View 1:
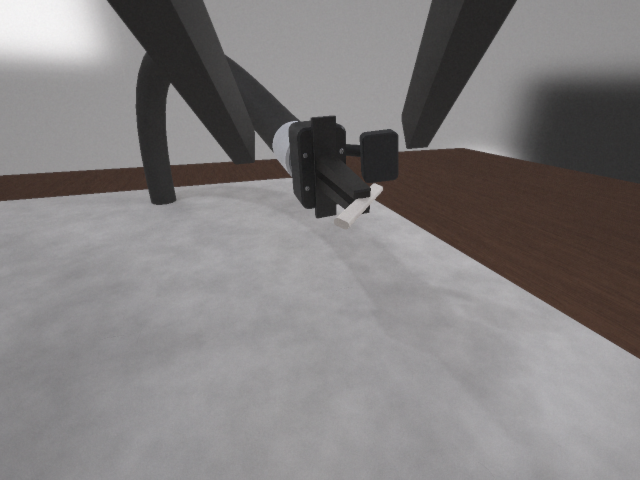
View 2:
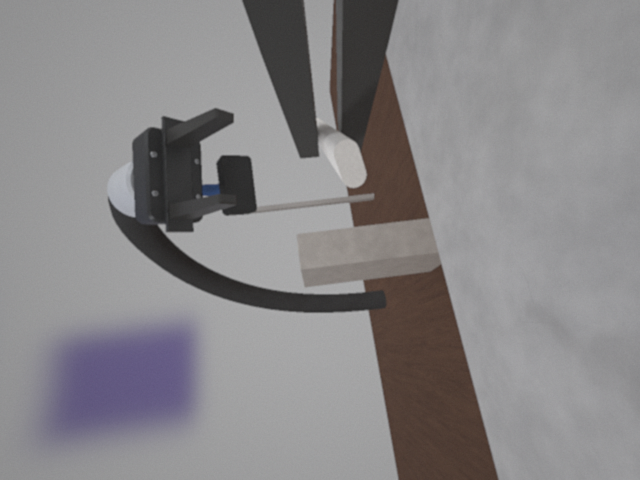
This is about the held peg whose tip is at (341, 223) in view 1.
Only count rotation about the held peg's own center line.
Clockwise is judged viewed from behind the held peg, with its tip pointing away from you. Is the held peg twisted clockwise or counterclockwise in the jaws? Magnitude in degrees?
counterclockwise, 15.8°

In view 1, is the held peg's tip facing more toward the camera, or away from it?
toward
